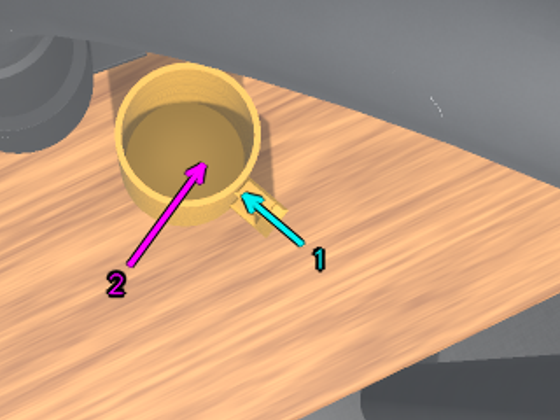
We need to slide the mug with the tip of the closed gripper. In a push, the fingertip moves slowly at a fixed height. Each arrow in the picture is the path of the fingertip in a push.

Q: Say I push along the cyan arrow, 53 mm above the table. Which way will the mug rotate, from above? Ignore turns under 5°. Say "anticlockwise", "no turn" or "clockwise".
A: no turn
